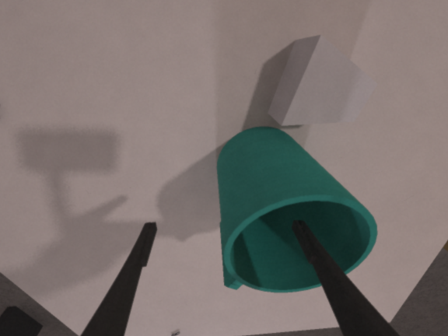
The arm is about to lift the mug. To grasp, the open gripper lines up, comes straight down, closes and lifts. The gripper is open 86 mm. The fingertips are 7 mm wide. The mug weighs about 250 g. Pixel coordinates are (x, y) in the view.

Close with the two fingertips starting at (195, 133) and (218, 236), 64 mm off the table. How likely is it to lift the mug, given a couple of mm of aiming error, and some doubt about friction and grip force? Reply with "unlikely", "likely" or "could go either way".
unlikely
